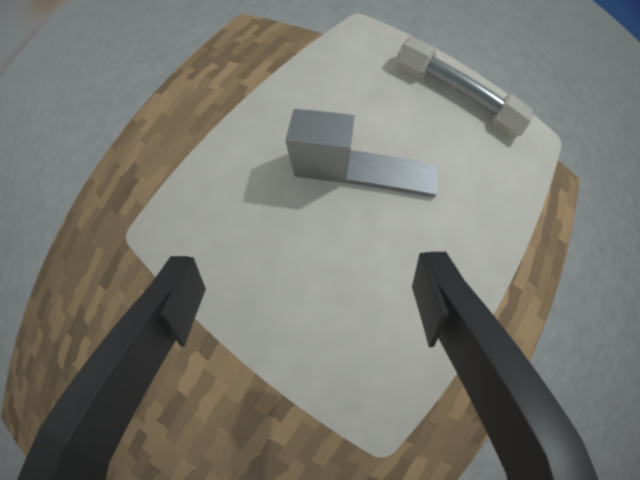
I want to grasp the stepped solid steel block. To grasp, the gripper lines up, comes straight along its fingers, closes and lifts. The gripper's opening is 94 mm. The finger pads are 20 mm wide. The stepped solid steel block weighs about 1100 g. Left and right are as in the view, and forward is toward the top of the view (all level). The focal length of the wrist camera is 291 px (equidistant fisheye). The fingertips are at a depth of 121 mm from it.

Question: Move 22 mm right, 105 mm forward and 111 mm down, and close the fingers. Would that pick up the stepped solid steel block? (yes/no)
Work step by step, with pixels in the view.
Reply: Open fingertips: (288, 170) and (393, 169)
Their height above the table: 28 mm
Way in: clear.
The fingers overlap it by 10 mm from their tips.
They meet a corner or a slope.
That's too steep for friction to hold.
Answer: no

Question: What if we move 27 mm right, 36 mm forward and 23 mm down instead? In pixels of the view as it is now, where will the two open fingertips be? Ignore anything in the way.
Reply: (271, 210) and (444, 208)

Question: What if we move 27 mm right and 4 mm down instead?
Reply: (259, 275) and (465, 269)
